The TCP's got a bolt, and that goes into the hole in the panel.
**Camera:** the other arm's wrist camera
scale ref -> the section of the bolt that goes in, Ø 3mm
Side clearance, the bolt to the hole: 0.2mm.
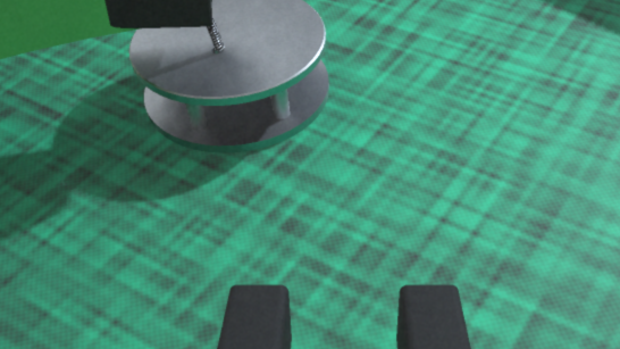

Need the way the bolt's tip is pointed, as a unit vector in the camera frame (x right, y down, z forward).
[0.23, 0.62, 0.75]
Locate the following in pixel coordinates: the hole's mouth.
[217, 50]
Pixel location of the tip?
[220, 48]
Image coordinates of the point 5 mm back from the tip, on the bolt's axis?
[213, 32]
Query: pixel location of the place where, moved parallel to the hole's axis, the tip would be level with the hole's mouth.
[220, 49]
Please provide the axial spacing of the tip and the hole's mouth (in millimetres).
0
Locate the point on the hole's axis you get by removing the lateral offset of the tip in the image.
[216, 49]
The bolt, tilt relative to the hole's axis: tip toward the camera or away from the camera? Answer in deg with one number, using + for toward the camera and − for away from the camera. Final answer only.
6.6
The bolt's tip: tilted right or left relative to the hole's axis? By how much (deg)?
9.9° right
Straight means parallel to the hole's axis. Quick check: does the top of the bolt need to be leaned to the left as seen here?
No.
